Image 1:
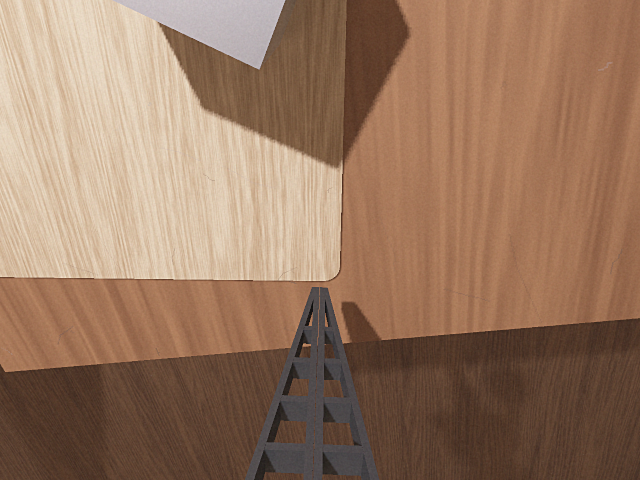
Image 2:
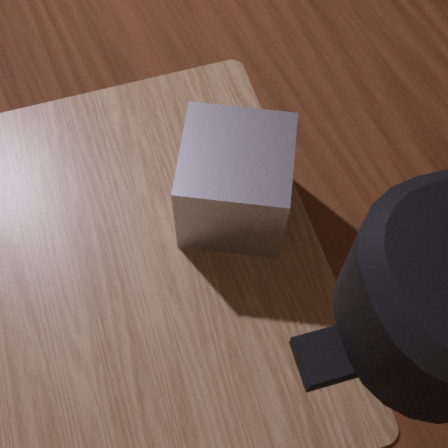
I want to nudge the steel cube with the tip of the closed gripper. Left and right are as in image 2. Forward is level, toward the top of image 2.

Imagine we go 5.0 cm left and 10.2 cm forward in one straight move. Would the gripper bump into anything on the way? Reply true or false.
true
